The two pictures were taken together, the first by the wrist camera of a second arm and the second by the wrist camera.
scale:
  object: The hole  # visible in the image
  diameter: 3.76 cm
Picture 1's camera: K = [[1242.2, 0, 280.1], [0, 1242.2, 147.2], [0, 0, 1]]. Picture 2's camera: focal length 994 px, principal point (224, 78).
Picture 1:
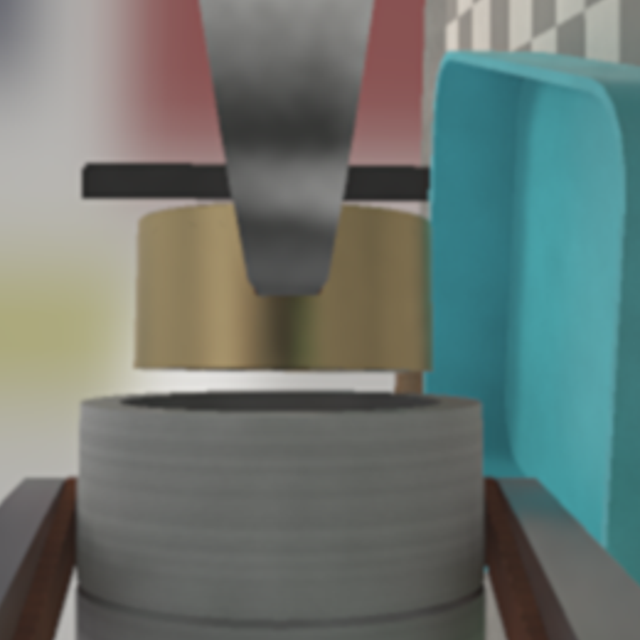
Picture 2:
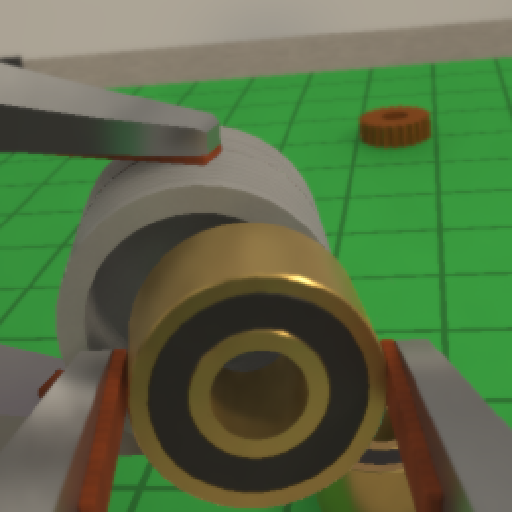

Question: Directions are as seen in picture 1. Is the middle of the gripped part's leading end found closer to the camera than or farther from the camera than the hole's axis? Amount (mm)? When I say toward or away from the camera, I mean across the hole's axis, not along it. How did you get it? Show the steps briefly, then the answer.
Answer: Picture 1: leading end at (283, 370), hole at (280, 400)
Picture 2: leading end at (246, 331), hole at (201, 322)
Let g be the gap along the axis, d the offset away from picture 1's camera, and s the offset to the right in picture 1
s ≈ 0.3 mm
In picture 1 it looks 3.7 mm out along the axis: 1.0 g + 0.06 d = 3.7
In picture 2 it looks 7.1 mm across the axis (right is positive): 1.0 d + 0.04 s = 7.1
Solving: g = 3.3 mm, d = 7.1 mm
So: Farther, 7.1 mm
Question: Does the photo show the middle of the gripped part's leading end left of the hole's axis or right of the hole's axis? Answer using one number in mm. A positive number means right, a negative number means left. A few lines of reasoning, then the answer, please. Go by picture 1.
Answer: Leading end at (283, 370), hole at (280, 400)
Gap along the axis ≈ 3.2 mm
Pushed straight in, it lands at (283, 397)
Its miss has a component of 2.8 px right
Scale that way ≈ 8.31 px/mm
Offset = 2.8 / 8.31 = 0.3 mm
So: 0.3
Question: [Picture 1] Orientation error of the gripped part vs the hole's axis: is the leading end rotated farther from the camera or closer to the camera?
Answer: Closer
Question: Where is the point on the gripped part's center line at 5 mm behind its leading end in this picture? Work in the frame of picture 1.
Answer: (283, 329)
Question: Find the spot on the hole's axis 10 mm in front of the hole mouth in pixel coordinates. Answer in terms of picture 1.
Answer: (280, 314)
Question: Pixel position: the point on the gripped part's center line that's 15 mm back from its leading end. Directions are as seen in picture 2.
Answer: (256, 382)
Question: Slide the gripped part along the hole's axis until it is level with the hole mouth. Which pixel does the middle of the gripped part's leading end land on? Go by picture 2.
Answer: (245, 322)
